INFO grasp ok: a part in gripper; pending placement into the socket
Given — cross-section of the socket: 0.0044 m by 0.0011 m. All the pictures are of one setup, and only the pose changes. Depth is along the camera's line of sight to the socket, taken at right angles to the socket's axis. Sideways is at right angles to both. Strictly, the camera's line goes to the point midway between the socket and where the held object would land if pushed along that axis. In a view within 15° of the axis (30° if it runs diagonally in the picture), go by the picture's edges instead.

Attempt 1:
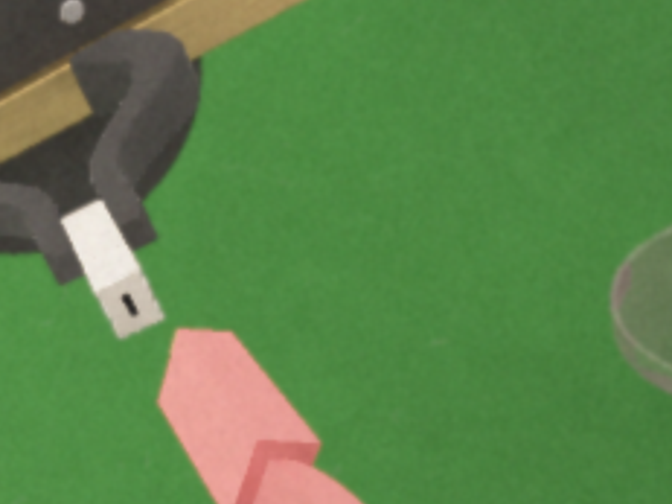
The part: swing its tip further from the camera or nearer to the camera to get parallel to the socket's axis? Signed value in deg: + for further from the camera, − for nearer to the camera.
-3

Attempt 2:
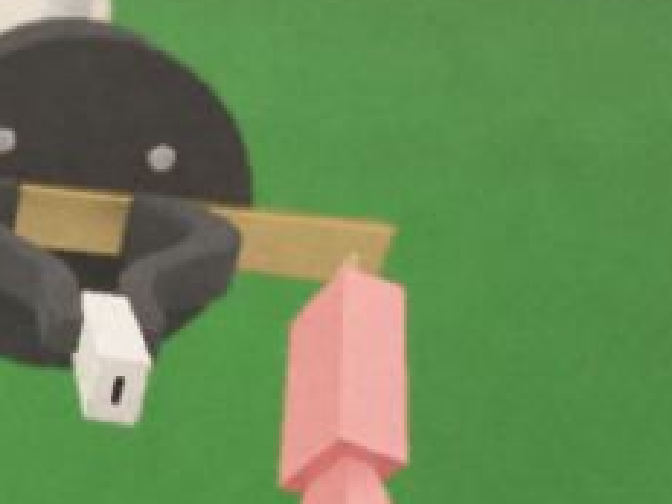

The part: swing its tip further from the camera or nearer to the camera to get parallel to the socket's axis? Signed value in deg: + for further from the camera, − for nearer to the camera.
16

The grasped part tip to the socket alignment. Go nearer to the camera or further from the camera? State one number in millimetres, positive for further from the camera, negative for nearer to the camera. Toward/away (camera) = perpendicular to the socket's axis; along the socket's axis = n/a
3

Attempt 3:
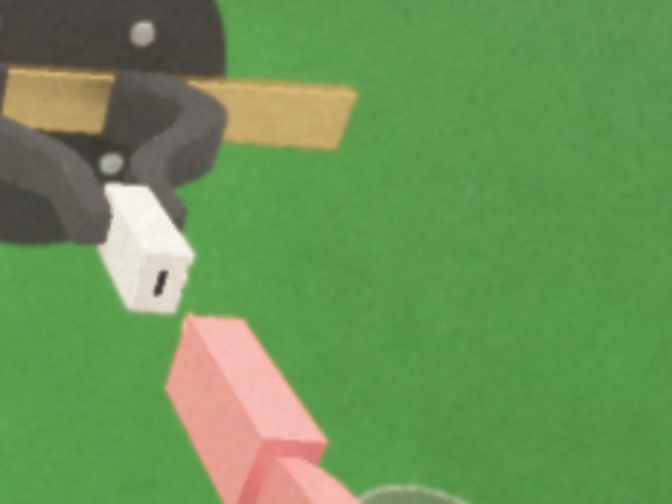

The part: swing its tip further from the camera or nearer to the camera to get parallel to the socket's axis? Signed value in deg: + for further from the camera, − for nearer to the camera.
0

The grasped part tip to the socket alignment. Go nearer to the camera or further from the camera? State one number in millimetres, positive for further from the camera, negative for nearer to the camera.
0

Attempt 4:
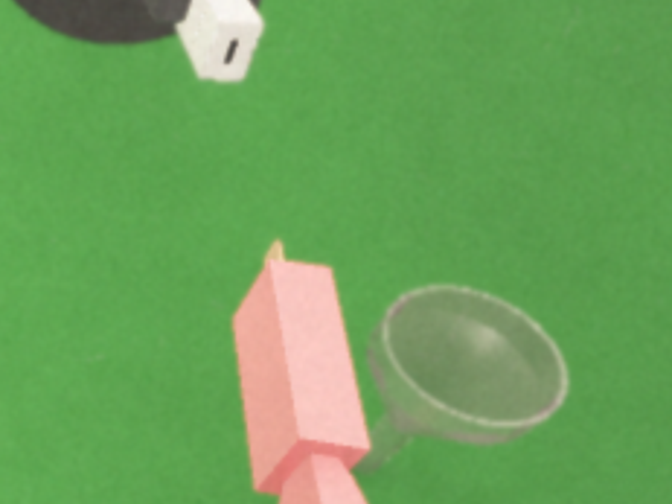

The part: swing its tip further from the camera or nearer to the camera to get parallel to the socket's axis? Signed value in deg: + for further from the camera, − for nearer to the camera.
6

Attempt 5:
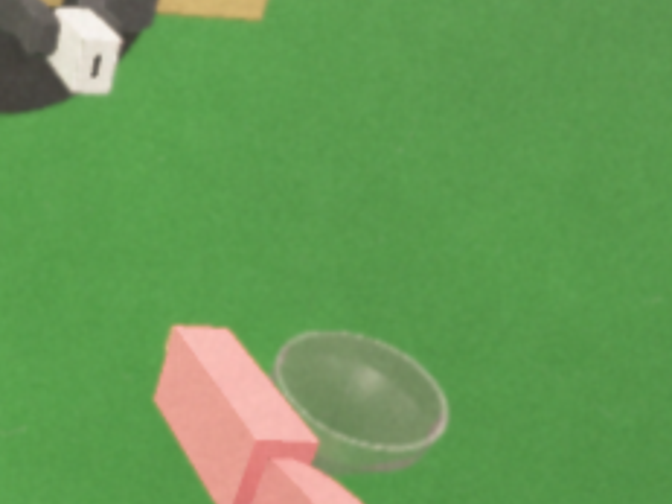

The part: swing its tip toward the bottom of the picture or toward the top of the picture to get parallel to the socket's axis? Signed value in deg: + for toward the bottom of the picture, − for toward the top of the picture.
-2

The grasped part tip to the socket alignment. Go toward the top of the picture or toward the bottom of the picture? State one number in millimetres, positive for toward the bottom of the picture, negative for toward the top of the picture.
-20

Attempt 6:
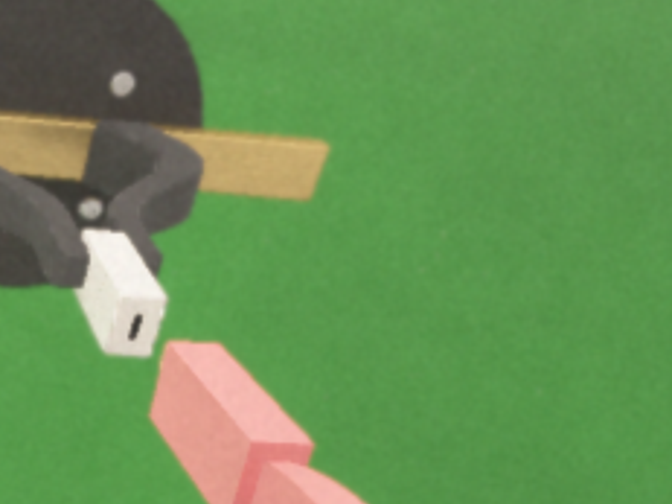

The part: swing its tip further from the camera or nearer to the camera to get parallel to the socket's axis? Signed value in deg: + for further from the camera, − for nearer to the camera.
-3

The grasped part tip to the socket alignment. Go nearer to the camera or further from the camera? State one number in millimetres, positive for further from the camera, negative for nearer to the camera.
1

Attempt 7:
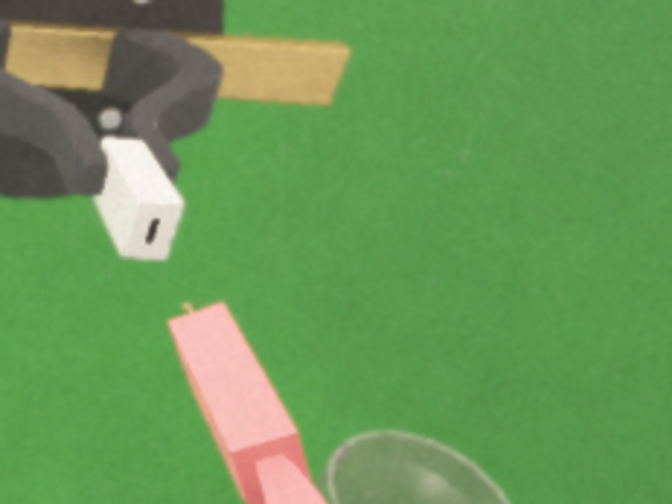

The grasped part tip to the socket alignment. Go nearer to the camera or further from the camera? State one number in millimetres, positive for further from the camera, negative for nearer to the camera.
1

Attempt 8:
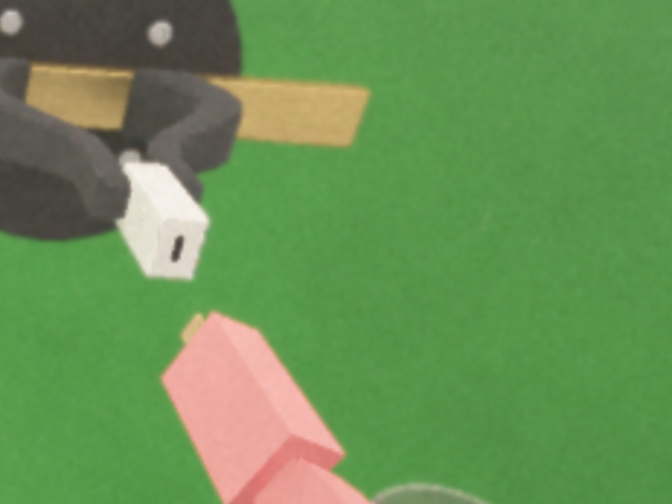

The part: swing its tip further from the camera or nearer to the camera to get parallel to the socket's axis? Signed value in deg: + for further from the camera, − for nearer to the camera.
3
